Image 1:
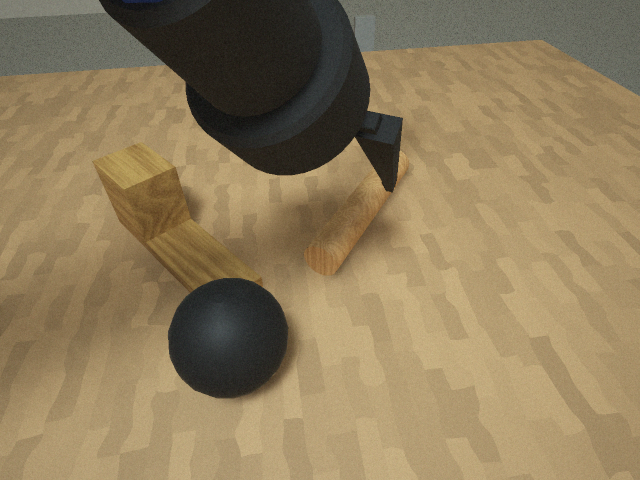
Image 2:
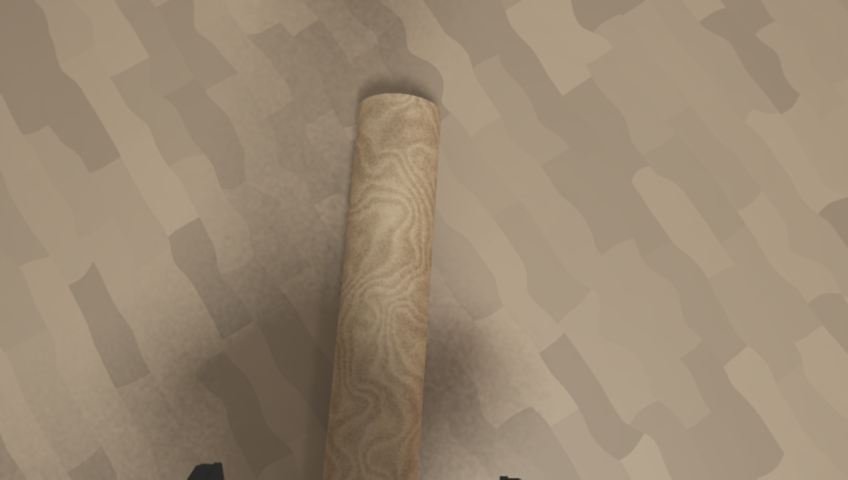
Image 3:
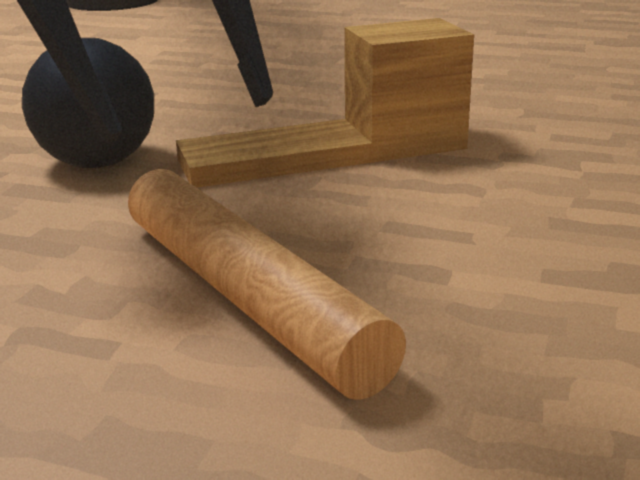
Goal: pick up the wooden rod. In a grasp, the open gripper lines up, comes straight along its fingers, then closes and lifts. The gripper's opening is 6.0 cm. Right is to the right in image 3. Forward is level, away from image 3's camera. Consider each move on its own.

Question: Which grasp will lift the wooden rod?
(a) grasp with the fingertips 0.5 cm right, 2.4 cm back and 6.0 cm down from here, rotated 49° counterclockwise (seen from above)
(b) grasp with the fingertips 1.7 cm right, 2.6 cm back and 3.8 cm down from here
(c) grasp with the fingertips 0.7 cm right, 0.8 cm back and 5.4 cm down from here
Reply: (c)

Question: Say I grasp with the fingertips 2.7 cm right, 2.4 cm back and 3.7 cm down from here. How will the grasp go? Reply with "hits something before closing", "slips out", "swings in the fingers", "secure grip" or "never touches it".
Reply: slips out

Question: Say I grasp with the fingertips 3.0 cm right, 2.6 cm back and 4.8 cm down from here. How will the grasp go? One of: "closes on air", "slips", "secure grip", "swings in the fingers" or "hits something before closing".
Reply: secure grip

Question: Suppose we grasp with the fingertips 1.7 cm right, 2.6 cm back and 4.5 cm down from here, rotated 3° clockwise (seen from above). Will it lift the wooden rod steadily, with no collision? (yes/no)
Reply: yes

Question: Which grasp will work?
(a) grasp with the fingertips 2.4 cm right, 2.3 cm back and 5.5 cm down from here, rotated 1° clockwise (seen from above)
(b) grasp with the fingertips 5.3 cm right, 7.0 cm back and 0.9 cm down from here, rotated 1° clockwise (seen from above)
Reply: (a)

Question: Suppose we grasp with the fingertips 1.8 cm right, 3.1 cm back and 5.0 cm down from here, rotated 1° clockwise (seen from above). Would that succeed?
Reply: Yes

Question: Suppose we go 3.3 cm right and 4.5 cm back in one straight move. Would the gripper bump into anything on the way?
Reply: No.

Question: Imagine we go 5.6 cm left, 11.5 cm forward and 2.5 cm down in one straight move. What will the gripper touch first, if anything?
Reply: The ball

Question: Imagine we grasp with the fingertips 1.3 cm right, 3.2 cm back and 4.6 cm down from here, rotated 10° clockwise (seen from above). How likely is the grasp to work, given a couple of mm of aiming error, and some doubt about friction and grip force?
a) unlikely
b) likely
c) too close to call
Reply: b
